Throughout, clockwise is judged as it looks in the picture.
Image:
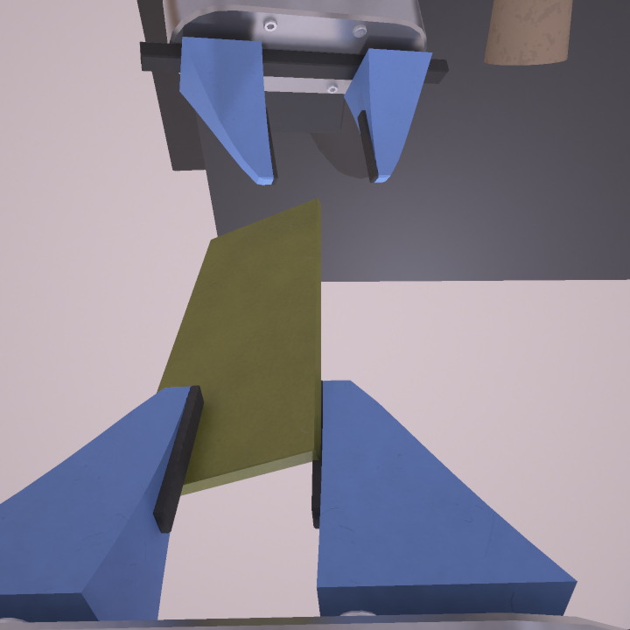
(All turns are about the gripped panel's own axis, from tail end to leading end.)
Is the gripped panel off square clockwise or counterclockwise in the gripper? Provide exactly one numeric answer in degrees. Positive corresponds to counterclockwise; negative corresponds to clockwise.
19
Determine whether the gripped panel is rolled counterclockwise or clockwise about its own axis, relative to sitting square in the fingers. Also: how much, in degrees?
19° counterclockwise
